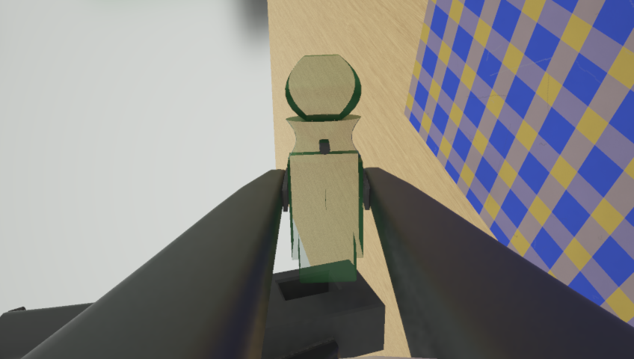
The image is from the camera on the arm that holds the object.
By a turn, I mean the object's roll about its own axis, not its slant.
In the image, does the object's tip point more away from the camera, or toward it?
Away
